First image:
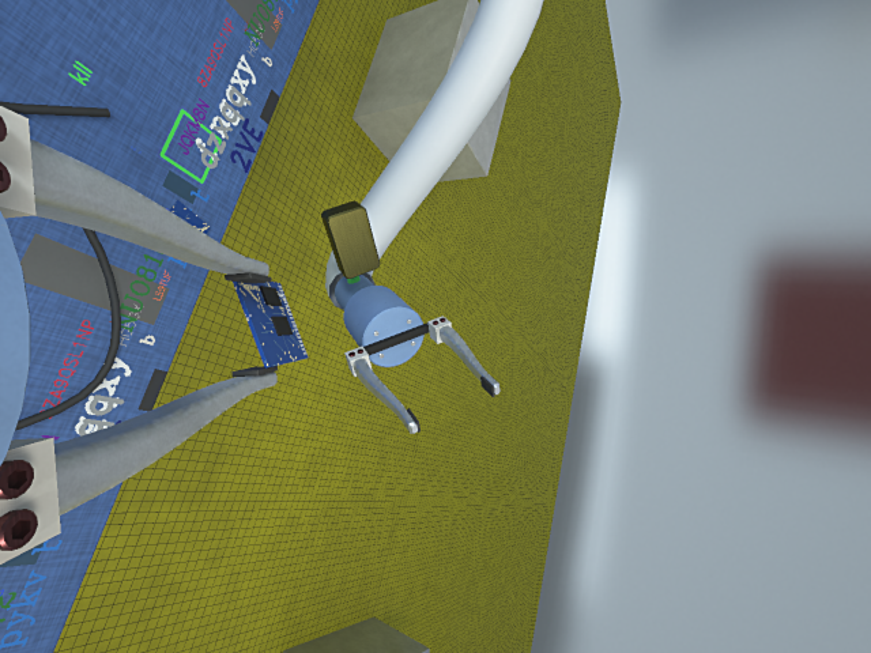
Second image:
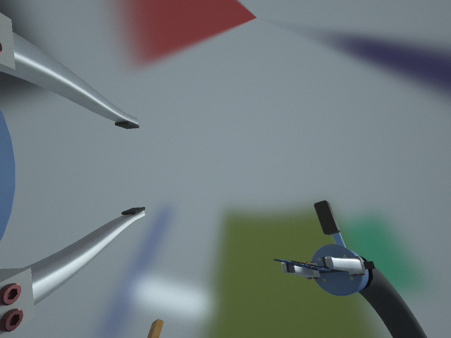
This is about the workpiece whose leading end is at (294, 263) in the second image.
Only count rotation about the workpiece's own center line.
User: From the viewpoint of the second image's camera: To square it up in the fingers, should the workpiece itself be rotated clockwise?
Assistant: no
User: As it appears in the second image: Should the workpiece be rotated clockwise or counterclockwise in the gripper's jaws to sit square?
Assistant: counterclockwise
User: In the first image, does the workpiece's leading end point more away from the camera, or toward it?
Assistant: away
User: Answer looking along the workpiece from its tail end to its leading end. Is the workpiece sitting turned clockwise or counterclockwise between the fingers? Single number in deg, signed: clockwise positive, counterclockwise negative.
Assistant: -16.9
